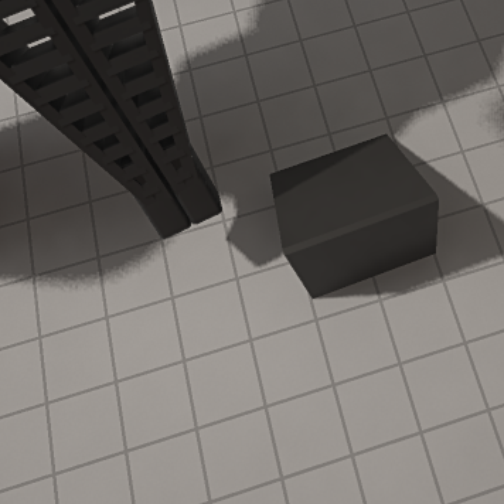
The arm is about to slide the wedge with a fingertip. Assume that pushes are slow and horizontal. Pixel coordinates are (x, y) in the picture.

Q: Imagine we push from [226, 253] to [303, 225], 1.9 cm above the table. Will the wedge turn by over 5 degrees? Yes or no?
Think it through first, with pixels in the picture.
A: In the picture, it goes mostly right.
The center of mass is at [353, 214]. Projected to the push's height, it's at [352, 209].
The push's line passes through the center of mass.
Pushing right, through the center of mass, slides it with almost no turn.
Answer: No
